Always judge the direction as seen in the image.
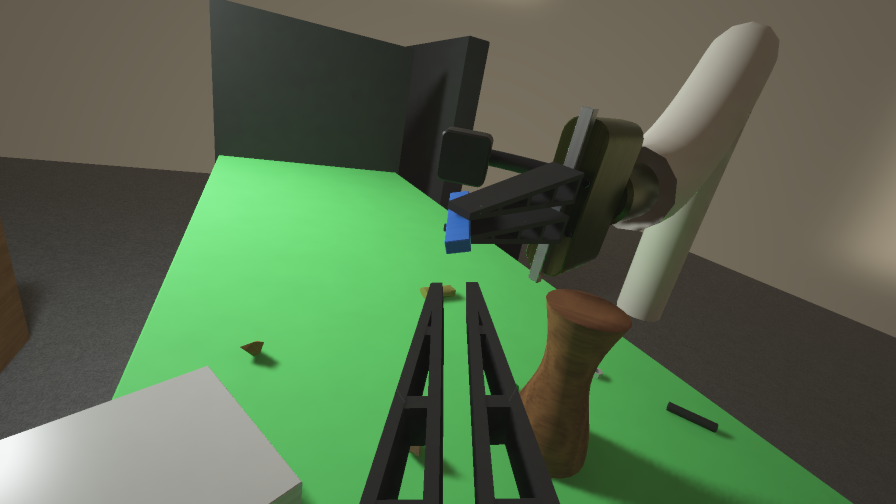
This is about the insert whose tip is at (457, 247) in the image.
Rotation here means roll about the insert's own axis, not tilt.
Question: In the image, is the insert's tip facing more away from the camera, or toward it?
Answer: toward
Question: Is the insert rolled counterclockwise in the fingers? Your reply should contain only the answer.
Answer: yes
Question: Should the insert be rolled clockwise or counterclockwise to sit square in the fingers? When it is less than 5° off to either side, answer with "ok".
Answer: clockwise
